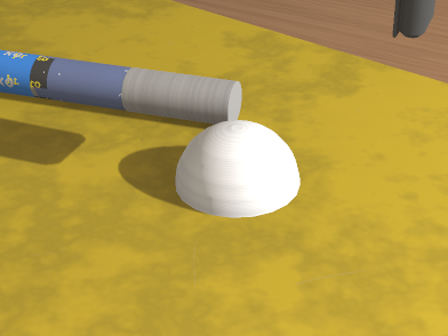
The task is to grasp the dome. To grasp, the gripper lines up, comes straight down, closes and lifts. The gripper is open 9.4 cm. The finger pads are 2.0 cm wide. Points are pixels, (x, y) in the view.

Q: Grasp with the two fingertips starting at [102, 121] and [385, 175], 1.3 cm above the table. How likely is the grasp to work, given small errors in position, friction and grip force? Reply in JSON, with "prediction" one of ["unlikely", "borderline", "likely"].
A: {"prediction": "unlikely"}
